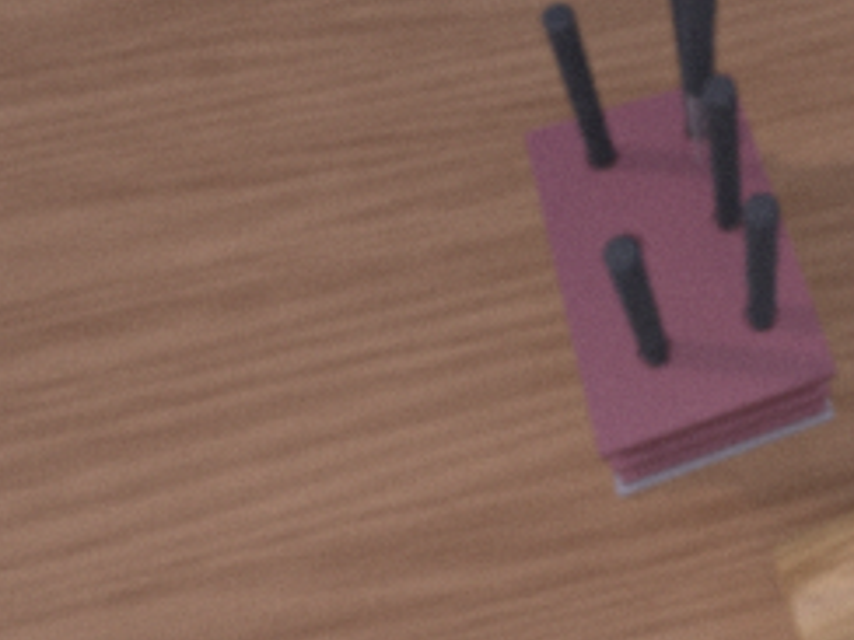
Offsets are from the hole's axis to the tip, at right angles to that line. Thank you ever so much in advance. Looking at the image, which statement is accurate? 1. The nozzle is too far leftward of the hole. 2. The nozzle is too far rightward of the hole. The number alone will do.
2
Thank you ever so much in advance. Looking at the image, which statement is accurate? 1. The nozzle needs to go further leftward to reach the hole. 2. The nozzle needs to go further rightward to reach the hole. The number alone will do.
1
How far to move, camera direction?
14.0 mm toward the camera.
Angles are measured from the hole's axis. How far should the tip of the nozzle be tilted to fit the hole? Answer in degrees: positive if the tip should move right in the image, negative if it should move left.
+3°
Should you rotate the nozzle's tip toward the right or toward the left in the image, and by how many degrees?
Toward the right, 3°
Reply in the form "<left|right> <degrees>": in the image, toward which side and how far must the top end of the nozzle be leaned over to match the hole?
left 3
